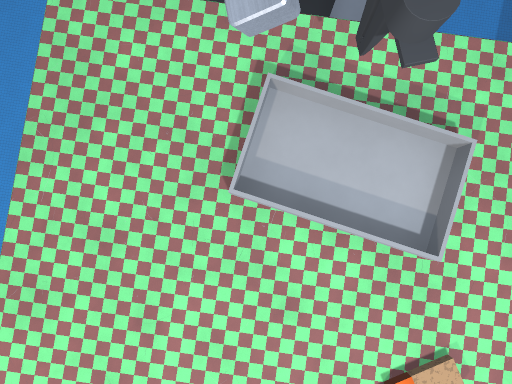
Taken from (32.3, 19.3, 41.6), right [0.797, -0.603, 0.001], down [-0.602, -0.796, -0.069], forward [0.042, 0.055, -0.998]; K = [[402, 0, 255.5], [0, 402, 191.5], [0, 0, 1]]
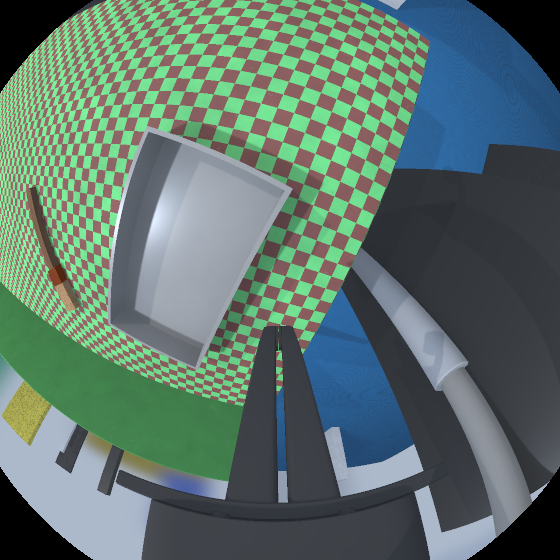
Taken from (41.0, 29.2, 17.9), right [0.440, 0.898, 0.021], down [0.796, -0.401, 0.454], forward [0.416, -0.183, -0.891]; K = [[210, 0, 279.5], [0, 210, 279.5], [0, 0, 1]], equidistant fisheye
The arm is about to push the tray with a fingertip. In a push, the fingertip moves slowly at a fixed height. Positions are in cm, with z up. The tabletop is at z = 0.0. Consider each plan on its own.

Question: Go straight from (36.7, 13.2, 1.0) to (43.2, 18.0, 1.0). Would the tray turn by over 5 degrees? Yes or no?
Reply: No

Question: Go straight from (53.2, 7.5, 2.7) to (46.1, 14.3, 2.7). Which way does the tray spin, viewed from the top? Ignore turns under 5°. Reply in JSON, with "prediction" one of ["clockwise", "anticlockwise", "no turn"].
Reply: {"prediction": "no turn"}

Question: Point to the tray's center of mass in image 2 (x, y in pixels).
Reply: (175, 263)

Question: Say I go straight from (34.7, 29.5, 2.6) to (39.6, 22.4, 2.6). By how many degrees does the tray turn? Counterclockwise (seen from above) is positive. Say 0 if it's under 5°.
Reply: 0

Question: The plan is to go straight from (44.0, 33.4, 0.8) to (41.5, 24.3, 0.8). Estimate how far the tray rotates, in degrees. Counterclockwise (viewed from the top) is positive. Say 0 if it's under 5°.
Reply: 18

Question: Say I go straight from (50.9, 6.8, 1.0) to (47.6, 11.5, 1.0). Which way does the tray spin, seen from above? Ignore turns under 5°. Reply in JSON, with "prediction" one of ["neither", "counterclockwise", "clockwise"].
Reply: {"prediction": "neither"}

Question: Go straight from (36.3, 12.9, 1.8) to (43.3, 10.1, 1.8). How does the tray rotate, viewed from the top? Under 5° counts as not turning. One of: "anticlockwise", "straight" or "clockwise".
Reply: anticlockwise

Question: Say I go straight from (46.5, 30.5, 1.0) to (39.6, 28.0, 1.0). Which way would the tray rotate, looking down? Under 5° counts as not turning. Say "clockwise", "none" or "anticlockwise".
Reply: anticlockwise

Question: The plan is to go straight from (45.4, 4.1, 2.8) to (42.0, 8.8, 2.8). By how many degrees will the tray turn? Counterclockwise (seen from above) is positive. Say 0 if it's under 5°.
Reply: -9
